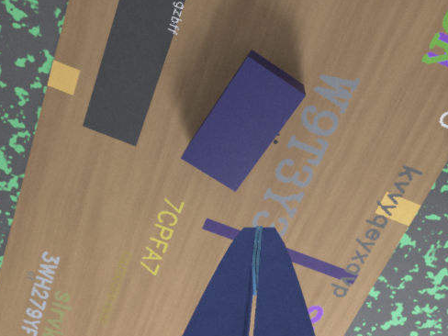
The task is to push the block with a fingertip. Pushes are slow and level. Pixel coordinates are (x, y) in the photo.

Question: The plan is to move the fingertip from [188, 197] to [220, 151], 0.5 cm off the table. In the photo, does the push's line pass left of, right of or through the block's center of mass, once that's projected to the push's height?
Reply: Through it

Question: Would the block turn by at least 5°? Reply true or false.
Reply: false
